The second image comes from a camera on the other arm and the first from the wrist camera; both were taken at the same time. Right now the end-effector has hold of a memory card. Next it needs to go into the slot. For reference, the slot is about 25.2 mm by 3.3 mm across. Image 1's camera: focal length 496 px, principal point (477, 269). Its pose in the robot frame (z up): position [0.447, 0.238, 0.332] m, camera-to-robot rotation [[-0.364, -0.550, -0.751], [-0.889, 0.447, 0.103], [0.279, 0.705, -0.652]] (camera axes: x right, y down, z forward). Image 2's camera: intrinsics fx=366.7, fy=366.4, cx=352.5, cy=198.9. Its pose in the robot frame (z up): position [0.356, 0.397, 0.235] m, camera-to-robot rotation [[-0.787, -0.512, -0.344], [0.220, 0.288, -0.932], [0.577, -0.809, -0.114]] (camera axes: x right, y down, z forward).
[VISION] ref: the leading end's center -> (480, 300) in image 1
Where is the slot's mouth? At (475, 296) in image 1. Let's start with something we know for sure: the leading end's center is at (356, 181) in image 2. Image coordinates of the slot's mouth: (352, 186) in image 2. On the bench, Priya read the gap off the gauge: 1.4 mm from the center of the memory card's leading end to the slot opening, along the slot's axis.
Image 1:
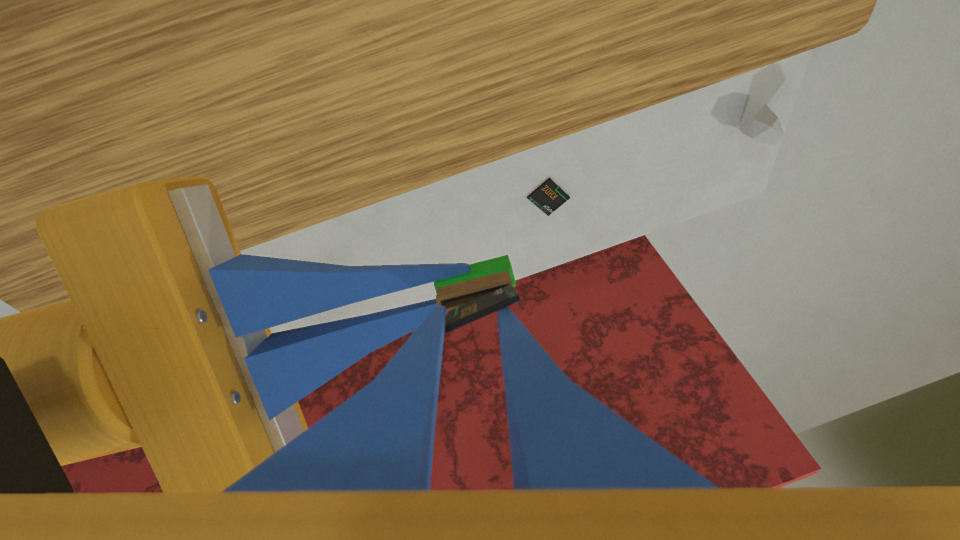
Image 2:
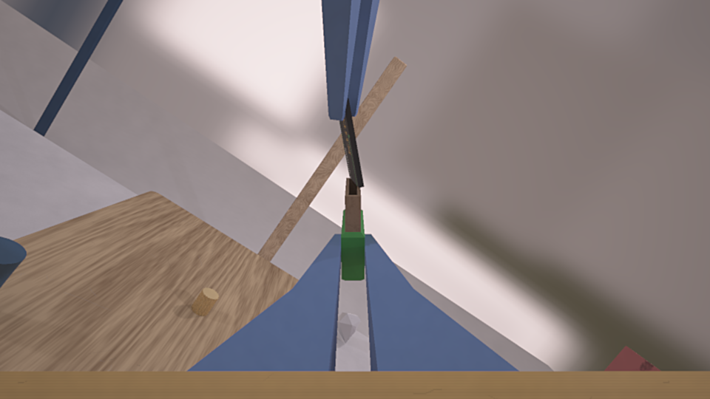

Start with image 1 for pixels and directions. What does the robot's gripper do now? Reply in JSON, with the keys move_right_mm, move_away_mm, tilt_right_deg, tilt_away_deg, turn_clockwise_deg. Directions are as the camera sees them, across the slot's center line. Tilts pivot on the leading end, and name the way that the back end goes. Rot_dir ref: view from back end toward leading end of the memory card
{"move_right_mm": -1.8, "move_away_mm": -1.0, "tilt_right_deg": 0, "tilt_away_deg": 10, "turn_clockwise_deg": 9}

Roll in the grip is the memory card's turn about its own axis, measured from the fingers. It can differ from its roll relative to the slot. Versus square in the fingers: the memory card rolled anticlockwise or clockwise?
Anticlockwise
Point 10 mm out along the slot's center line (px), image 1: (475, 305)
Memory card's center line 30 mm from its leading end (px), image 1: (481, 313)
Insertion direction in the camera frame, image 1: [-0.01, -0.24, 0.97]
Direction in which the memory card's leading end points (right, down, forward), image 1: [0.00, -0.06, 1.00]
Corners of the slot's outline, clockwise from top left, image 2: (349, 178), (356, 178), (357, 195), (348, 195)
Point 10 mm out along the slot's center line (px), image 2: (352, 161)
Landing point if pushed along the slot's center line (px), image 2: (356, 185)
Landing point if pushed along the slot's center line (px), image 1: (480, 299)
